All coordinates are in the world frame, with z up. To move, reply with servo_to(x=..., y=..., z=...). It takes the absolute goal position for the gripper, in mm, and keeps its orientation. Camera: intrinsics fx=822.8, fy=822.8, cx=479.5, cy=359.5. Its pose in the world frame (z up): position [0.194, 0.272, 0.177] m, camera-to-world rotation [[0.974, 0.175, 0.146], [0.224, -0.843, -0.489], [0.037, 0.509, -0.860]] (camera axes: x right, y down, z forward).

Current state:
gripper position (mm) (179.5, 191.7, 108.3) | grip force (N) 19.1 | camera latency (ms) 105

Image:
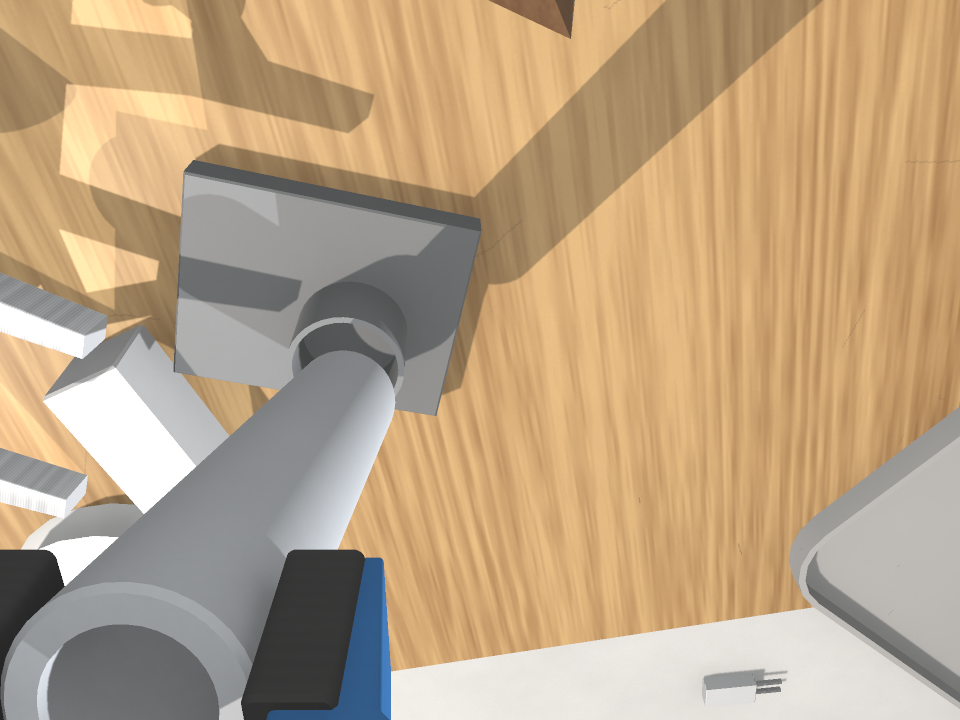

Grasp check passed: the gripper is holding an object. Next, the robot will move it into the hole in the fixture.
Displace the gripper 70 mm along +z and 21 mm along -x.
servo_to(x=158.5, y=191.7, z=178.3)

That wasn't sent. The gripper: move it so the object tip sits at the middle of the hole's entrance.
servo_to(x=178.1, y=189.9, z=90.7)
